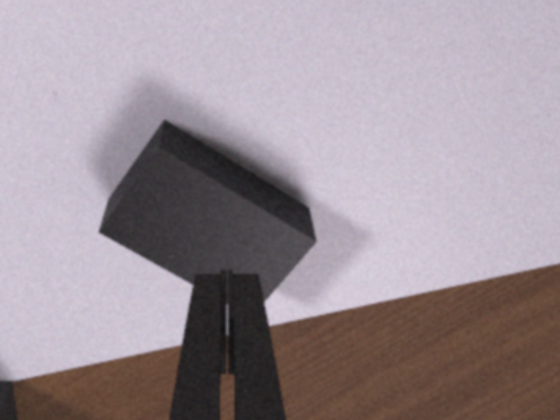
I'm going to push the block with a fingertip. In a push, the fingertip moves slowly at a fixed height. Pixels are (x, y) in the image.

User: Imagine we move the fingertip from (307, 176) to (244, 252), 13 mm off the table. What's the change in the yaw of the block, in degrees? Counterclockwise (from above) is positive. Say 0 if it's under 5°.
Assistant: -40
